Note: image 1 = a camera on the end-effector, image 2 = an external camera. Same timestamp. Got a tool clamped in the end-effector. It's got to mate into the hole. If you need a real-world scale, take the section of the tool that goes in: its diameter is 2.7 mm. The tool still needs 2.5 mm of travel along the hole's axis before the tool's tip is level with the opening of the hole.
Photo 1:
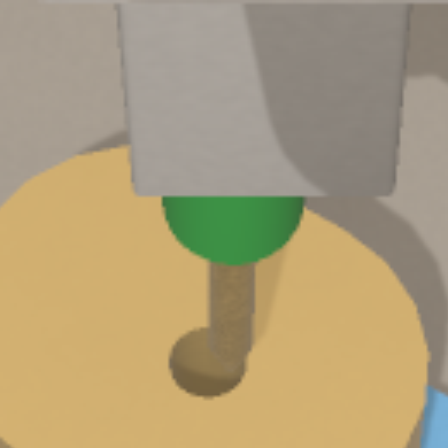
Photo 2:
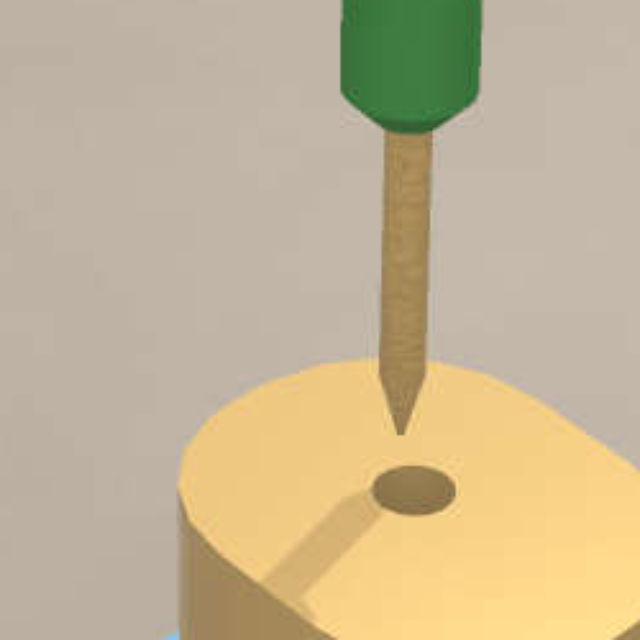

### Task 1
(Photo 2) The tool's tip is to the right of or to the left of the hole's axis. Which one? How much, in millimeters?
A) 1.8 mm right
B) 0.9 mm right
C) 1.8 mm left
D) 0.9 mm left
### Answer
D
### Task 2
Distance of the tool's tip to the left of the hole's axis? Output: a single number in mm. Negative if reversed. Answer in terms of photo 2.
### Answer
0.9
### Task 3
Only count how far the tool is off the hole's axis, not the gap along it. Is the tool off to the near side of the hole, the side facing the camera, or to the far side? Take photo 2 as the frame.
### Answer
far
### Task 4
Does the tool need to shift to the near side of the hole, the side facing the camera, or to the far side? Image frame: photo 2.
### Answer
near
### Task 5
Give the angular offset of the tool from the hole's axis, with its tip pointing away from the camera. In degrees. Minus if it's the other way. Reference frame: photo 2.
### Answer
-4
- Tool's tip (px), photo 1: (230, 368)
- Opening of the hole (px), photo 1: (208, 362)
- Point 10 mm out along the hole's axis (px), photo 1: (204, 285)
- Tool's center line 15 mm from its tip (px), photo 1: (232, 262)
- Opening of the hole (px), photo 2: (413, 490)
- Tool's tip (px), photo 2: (400, 433)
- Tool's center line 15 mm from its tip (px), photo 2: (406, 209)
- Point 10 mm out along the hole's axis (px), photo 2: (418, 349)
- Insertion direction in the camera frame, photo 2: [-0.02, 0.81, 0.58]
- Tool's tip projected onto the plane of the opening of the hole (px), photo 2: (399, 468)
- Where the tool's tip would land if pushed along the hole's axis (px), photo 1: (230, 387)
